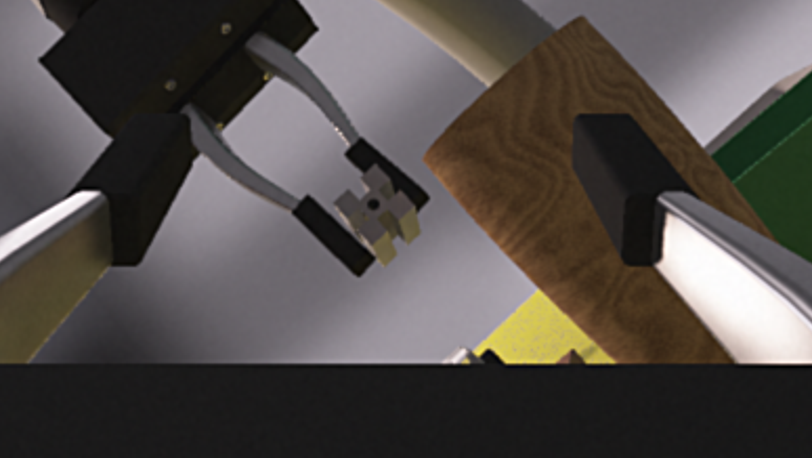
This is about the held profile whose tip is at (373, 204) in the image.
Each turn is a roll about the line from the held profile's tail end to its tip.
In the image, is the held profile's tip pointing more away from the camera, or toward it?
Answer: Toward

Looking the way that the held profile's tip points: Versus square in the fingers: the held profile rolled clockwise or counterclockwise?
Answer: Counterclockwise
